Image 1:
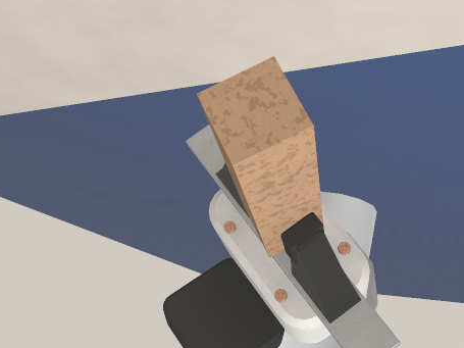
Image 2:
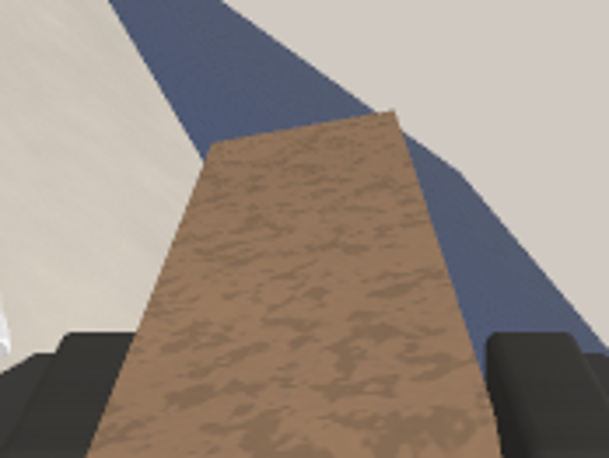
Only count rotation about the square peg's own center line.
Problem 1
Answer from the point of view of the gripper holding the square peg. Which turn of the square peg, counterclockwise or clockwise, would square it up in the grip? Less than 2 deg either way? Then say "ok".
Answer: Clockwise
